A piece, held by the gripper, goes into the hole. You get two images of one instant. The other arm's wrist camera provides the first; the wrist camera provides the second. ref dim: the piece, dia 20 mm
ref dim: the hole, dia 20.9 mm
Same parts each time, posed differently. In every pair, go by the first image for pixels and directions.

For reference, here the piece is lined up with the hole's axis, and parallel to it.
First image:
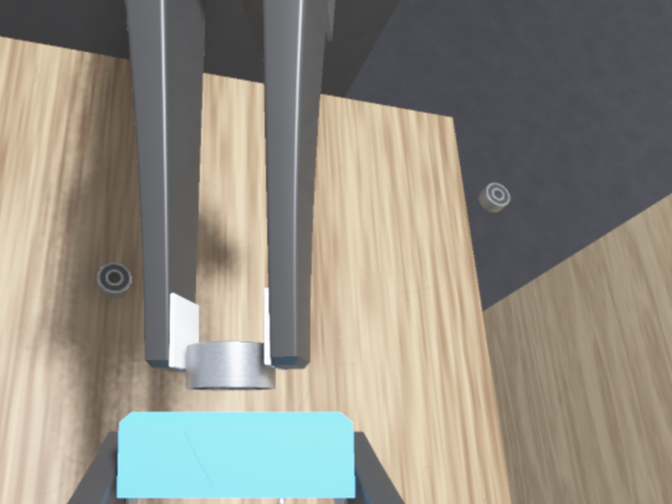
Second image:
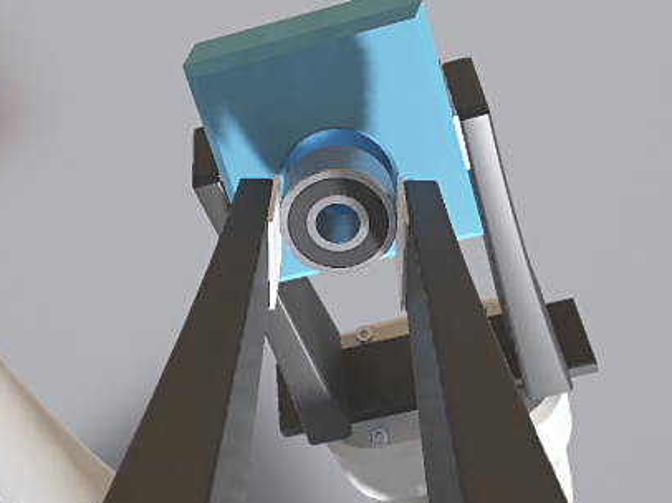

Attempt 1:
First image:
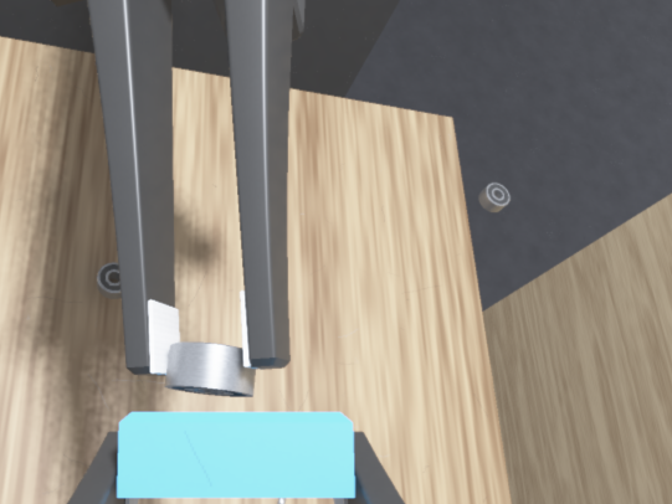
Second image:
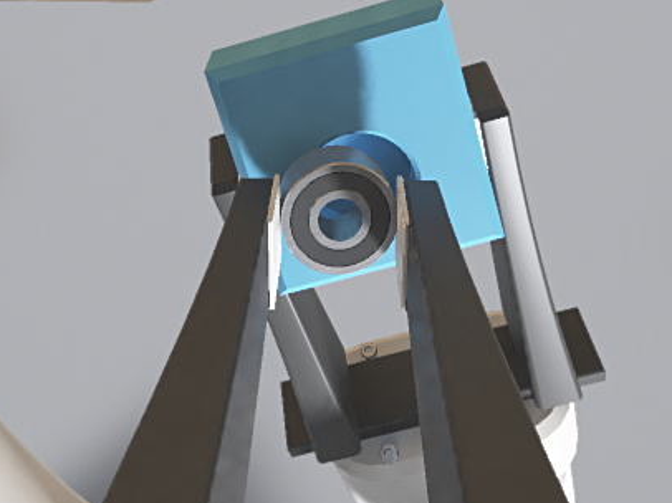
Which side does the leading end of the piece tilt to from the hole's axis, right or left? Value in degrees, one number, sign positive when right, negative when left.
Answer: -6
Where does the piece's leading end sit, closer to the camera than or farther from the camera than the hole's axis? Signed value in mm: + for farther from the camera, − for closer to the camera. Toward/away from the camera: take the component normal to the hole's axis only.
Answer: 1.6
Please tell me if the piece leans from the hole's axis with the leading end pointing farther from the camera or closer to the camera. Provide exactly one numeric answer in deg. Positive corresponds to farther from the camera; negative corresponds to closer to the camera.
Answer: -2
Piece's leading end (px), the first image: (209, 391)

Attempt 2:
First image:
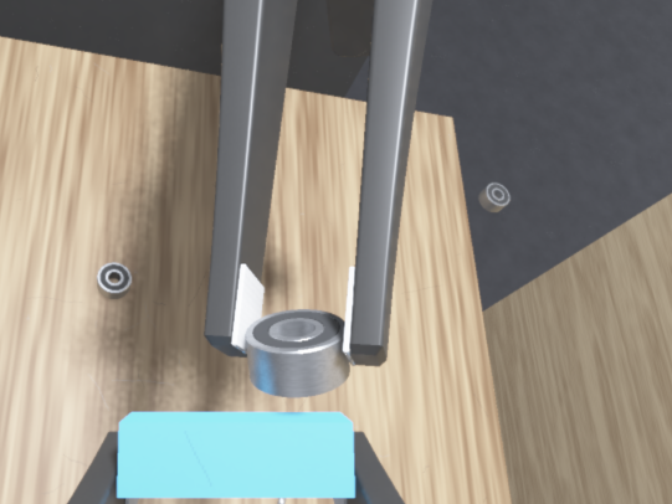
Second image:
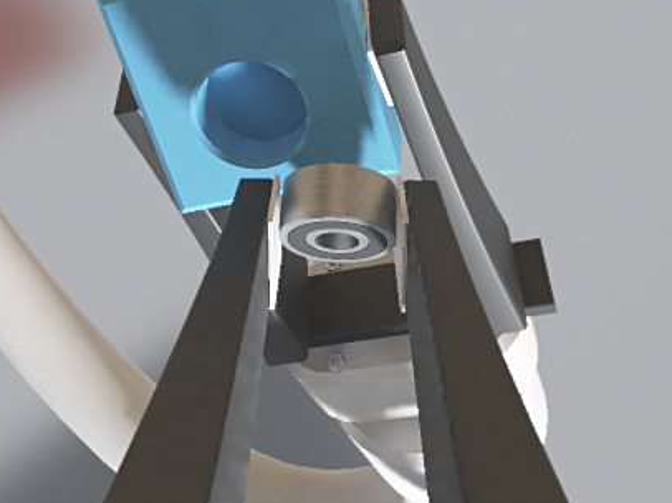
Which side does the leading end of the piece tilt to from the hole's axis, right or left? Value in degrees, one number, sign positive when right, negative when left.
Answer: 5
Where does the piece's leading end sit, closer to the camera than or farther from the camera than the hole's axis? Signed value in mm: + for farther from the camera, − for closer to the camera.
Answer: -13.3
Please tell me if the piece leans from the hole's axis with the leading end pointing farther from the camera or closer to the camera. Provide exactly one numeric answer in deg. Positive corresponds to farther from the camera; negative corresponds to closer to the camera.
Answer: 32
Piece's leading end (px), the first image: (299, 371)

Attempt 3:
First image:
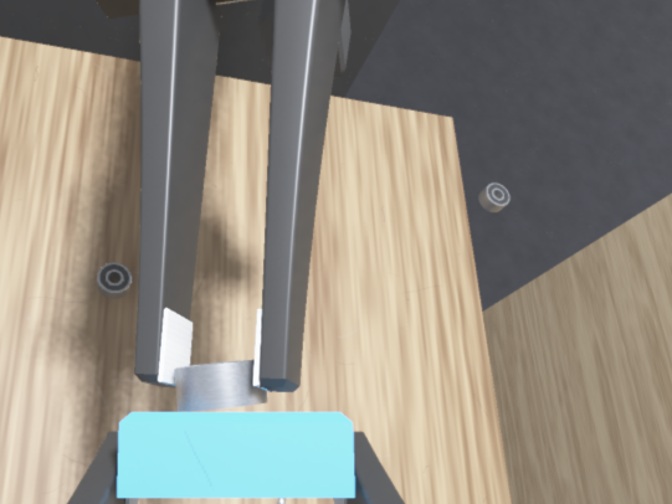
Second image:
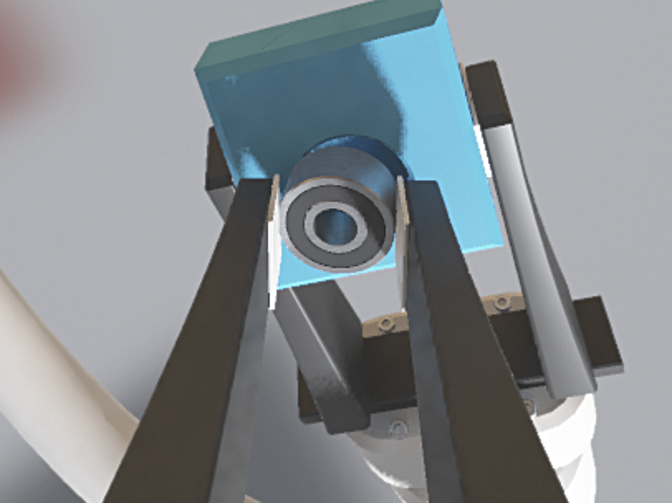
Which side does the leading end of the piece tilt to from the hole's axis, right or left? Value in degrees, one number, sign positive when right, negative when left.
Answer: 6
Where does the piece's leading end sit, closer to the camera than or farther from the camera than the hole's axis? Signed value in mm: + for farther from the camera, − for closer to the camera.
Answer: 0.5
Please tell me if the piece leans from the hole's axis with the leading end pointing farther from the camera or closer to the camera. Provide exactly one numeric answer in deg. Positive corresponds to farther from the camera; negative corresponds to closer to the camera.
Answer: 3
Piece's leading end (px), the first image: (222, 406)

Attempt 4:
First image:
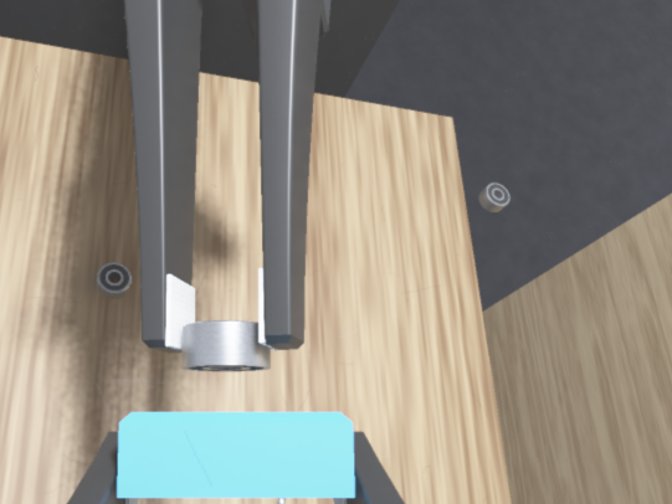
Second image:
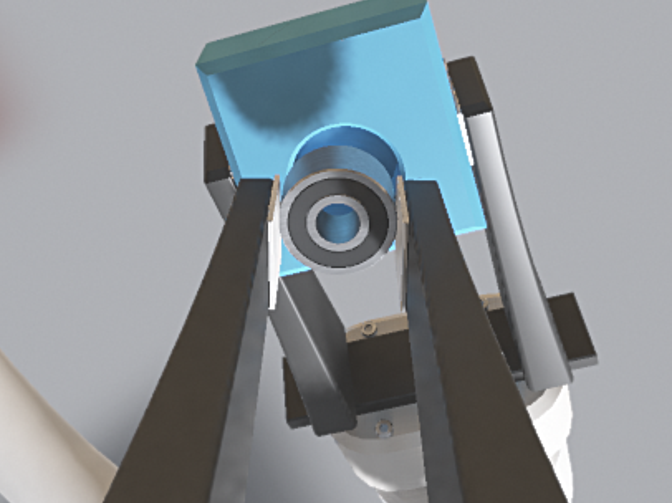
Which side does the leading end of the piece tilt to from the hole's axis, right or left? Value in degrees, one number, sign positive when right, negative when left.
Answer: 0
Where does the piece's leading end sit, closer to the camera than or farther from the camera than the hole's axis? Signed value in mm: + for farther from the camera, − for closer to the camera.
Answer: 1.7
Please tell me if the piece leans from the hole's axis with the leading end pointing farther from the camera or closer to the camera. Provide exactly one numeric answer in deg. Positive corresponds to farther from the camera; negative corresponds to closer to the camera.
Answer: 0
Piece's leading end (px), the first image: (226, 368)

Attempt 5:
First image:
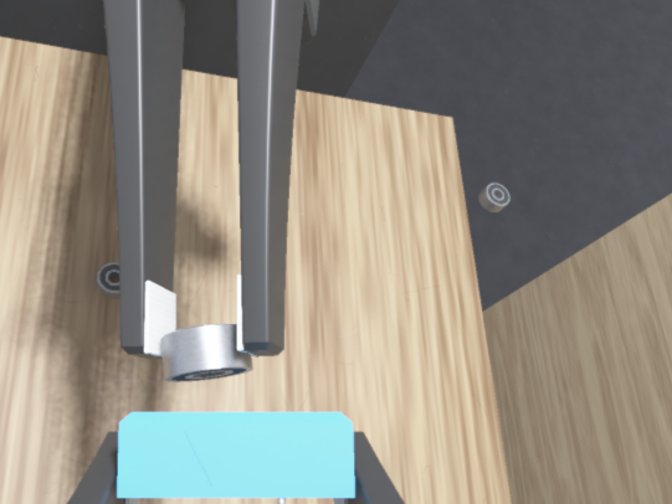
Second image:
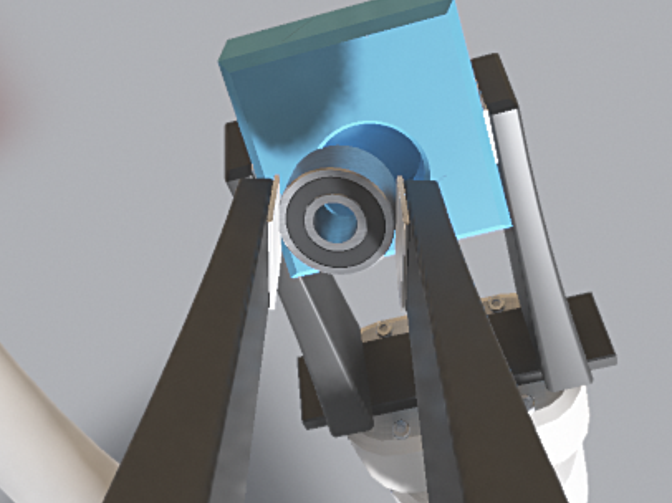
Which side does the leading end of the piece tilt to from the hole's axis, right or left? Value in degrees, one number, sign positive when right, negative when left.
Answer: 7
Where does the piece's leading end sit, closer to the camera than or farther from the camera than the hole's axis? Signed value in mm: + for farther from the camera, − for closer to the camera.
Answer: 1.6
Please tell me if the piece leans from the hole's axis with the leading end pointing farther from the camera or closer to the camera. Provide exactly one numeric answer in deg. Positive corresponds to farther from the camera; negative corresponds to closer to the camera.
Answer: -3
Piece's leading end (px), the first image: (209, 374)
